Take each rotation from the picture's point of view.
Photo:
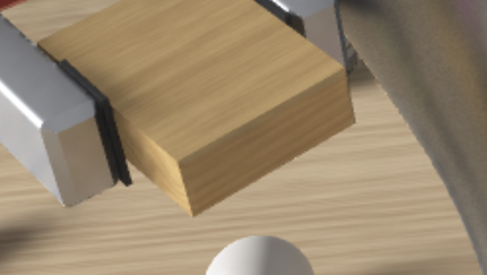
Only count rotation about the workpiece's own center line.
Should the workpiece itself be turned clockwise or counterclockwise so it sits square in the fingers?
Clockwise
